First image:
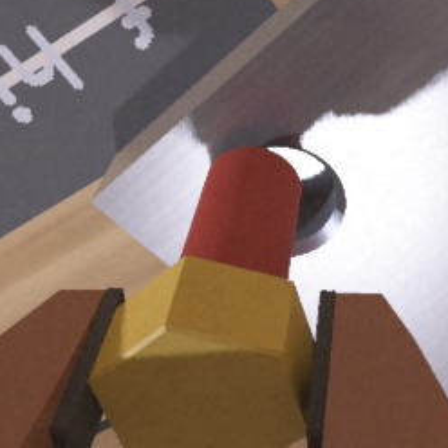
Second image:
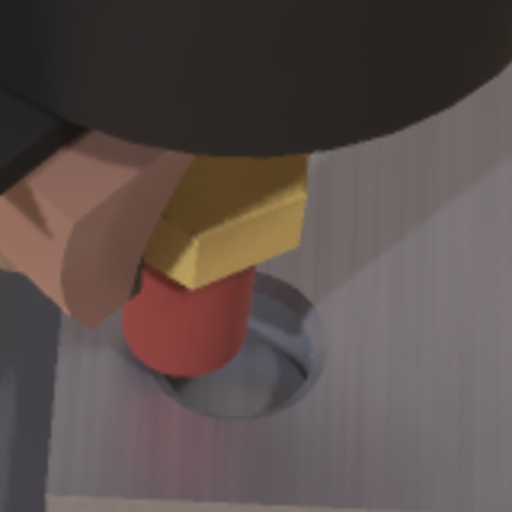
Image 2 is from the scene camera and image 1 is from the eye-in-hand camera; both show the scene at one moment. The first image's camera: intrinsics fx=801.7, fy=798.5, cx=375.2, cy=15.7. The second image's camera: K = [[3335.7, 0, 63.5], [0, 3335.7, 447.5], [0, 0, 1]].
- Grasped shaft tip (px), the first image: (253,185)
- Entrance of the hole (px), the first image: (279,202)
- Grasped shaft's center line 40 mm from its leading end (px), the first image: (206,387)
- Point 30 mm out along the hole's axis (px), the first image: (259,323)
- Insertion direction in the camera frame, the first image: [-0.02, -0.35, 0.94]
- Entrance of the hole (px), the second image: (236,344)
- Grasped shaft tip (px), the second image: (184,321)
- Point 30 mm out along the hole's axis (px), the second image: (240,202)
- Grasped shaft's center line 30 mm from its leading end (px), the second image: (198,195)
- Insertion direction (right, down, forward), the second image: [0.03, 0.54, 0.84]
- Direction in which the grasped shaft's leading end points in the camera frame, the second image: [-0.02, 0.47, 0.88]
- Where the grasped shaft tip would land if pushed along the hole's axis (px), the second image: (184,336)
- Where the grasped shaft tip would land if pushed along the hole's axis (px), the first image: (256,175)
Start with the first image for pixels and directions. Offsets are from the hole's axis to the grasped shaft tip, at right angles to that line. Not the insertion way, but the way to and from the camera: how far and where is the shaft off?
4.6 mm too close to the camera
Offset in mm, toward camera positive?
4.6 mm
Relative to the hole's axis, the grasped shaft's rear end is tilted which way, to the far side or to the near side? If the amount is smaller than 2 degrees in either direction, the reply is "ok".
Far side
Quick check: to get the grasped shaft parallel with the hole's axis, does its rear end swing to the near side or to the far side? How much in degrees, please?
Near side, 6 degrees
